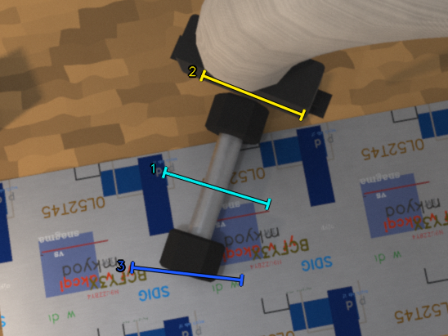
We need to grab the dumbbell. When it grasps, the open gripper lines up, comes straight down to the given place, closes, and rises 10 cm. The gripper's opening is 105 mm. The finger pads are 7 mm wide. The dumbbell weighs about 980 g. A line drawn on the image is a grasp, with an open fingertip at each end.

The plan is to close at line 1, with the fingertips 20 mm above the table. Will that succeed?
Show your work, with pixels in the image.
Open fingertips: [164, 172] and [268, 204]
Way in: clear.
The fingers overlap it by 17 mm from their tips.
Width at the pads: 23 mm
Once gripped, the pads press on it head-on.
Weight: about 980 g
Center of mass: [215, 186], 1 mm horizontally from the middle of where it's gripped
The pads can hold that.
Answer: Yes.
